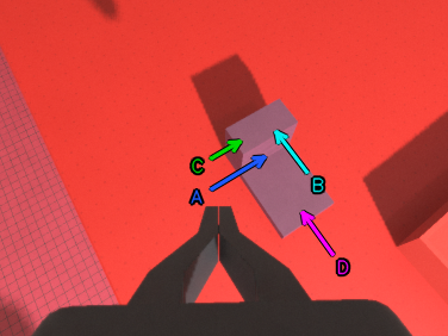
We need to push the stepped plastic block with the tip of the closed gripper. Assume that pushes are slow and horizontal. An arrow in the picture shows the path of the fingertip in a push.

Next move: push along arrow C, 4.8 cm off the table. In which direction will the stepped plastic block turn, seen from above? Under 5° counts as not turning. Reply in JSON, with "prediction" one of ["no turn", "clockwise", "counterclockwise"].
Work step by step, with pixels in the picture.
The push goes from (211, 158) to (239, 141).
In the picture, it goes mostly right.
The center of mass is at (268, 156). Projected to the push's height, it's at (271, 143).
The push's line passes above the center of mass.
Pushing right, above the center of mass, turns it clockwise.
Answer: {"prediction": "clockwise"}
